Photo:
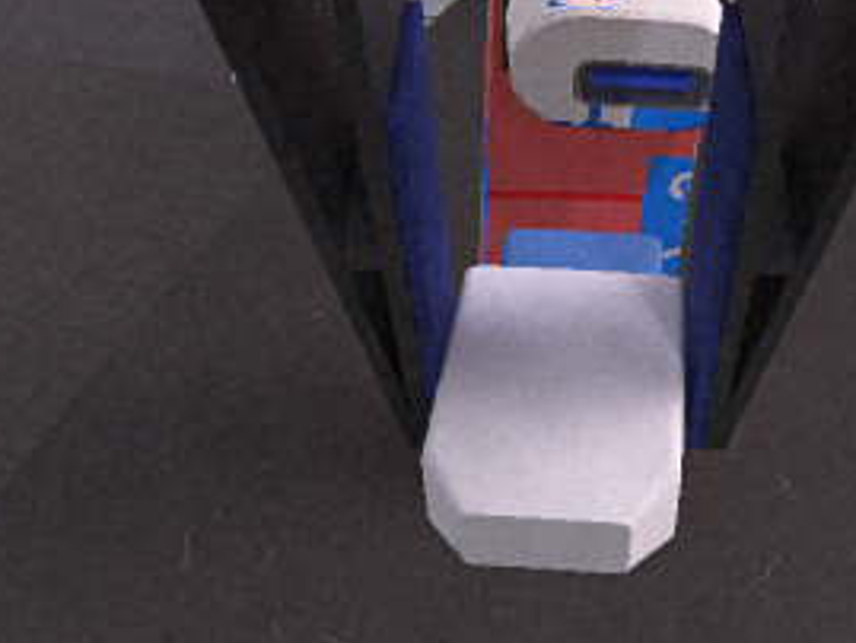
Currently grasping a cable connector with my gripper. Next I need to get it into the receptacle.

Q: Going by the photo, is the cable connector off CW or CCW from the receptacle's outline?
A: It's off 4° CCW.
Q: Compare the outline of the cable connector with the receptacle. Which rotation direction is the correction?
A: Clockwise
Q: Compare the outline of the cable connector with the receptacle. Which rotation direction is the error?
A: Counterclockwise
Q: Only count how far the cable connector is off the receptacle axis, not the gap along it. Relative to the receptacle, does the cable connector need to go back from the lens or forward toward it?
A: Back from the lens, 3.0 mm.
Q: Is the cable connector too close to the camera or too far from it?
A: Too close
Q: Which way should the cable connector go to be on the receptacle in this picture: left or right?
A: right
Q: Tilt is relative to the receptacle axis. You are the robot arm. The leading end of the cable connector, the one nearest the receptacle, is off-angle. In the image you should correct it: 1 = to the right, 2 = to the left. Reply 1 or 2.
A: 2
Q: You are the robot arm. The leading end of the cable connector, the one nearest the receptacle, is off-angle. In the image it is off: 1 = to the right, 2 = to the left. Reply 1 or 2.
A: 1
